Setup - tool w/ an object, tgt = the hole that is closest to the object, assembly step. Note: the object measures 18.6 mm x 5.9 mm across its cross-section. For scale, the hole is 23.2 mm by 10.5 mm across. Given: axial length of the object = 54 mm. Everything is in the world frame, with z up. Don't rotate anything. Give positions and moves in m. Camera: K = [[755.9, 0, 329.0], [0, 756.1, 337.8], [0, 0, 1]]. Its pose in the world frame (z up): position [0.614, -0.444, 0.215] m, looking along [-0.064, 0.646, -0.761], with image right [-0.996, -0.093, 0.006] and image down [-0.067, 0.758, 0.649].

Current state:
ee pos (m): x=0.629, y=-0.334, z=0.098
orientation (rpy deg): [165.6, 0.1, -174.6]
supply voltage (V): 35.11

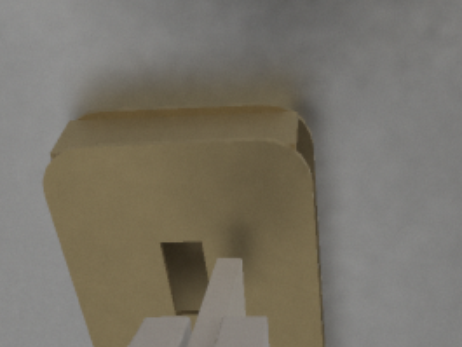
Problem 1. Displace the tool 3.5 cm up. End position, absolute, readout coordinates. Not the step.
x=0.629, y=-0.334, z=0.133
